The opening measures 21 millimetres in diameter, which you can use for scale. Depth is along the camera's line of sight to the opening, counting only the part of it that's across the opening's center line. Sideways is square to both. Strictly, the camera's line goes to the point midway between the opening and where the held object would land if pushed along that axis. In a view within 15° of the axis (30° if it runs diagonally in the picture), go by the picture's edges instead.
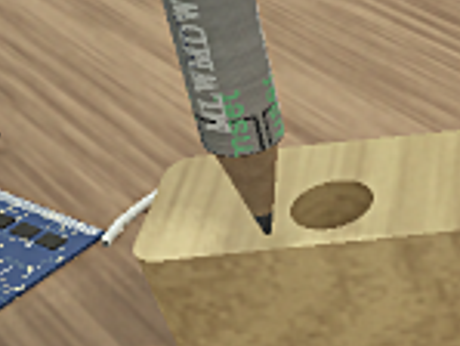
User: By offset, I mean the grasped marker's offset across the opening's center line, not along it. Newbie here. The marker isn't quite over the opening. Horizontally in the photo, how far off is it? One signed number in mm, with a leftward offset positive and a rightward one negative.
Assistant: +17 mm
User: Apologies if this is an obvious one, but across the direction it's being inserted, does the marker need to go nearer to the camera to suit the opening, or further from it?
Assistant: further
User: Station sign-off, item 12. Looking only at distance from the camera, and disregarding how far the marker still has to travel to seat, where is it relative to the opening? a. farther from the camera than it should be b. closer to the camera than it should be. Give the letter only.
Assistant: b
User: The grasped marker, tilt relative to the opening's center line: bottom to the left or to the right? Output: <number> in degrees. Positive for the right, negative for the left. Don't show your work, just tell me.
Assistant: -4
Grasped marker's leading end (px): [267, 232]
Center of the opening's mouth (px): [332, 204]
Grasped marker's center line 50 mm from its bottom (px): [220, 42]
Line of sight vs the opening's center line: 56 deg
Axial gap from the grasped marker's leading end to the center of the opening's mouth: 1 mm
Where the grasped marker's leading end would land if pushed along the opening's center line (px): [269, 236]
